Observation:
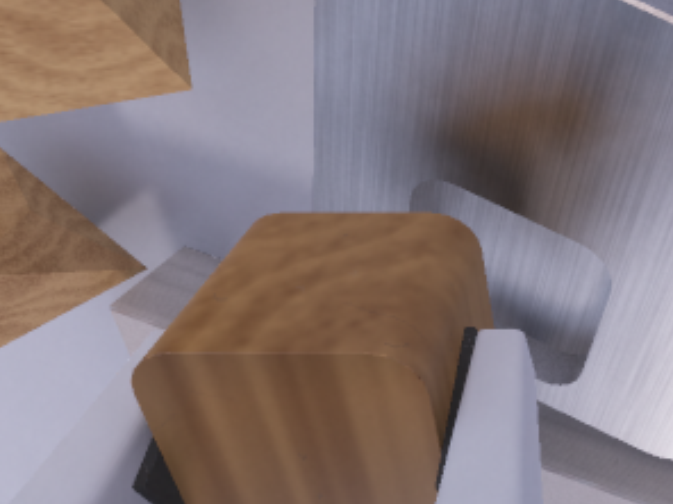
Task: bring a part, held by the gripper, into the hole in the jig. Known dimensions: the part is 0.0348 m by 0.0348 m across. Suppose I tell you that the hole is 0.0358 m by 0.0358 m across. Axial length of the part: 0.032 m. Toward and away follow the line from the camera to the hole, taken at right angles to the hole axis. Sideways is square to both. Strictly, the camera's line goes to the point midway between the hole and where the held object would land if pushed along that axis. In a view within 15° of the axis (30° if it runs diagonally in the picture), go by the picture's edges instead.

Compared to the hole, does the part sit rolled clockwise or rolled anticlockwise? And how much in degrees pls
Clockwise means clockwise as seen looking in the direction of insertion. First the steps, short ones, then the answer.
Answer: Across its leading end, its midline runs from (267, 309) to (491, 309)
Matched to the hole, that would run from (263, 279) to (490, 338)
So it's rolled about 19° anticlockwise
Answer: 19° anticlockwise
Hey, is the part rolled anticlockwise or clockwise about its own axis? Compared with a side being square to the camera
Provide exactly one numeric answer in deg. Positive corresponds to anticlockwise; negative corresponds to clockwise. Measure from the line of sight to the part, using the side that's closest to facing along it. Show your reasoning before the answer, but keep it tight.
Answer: Across its leading end, its midline runs from (267, 309) to (491, 309)
Square to the camera, that would run from (268, 261) to (483, 354)
So it's rolled about 31° anticlockwise
Answer: 31
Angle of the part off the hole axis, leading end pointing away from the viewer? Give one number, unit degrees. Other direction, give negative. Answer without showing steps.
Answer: 16
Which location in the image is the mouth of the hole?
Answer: (499, 290)
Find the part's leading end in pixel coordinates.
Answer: (379, 309)
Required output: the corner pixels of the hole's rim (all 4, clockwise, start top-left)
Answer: (413, 165), (621, 263), (573, 396), (397, 312)
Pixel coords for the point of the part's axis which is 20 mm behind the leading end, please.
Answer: (336, 396)
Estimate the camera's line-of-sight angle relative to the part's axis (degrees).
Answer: 40
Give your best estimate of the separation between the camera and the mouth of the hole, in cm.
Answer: 15.0 cm
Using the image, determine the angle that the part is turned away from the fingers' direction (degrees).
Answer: 19
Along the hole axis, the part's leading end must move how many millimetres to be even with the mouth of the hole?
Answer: 15.3 mm
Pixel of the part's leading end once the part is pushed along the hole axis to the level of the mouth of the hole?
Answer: (431, 251)
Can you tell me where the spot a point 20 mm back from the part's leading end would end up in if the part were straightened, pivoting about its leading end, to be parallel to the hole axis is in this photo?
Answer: (297, 401)
